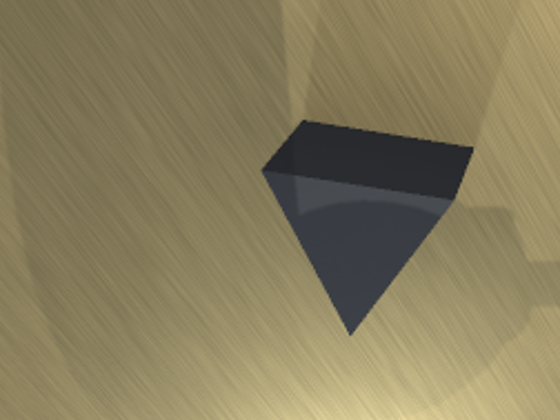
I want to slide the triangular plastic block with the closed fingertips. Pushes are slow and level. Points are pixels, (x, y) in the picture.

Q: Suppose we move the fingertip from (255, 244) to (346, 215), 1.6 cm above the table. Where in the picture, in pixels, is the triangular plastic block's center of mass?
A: (371, 208)

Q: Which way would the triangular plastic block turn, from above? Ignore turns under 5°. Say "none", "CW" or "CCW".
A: none
